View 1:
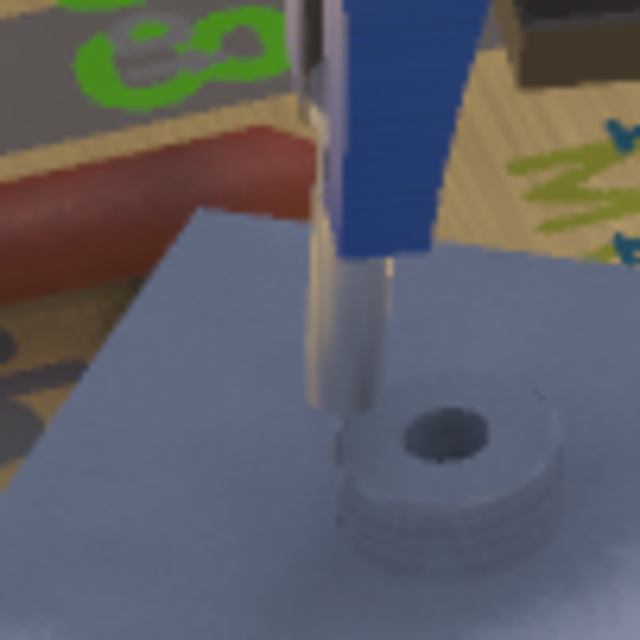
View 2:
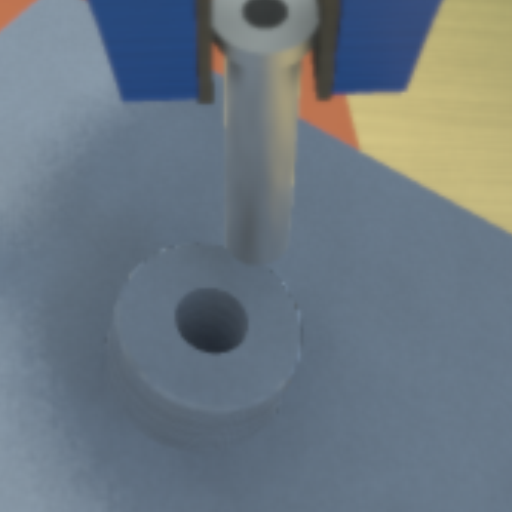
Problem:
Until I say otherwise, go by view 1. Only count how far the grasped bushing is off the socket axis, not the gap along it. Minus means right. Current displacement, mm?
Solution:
7.8 mm
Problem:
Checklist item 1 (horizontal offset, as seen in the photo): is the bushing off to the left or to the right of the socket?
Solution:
Left
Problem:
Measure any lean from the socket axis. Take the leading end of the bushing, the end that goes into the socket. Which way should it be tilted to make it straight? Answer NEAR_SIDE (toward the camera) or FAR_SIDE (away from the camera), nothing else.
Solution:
NEAR_SIDE
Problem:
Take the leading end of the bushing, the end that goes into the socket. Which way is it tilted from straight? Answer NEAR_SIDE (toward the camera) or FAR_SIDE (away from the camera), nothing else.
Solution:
FAR_SIDE
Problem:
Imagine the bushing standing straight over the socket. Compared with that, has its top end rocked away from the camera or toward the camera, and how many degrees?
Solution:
Toward the camera, 12 degrees.
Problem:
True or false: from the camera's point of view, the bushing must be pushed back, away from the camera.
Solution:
False
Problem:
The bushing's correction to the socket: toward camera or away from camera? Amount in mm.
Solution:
Toward camera, 3.2 mm.
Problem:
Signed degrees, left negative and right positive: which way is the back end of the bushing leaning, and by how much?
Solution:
+7°
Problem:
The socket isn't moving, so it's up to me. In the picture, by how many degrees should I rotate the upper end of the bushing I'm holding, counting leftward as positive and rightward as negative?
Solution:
7°
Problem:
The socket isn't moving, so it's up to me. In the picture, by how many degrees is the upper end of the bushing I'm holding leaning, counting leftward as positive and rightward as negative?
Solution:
-7°
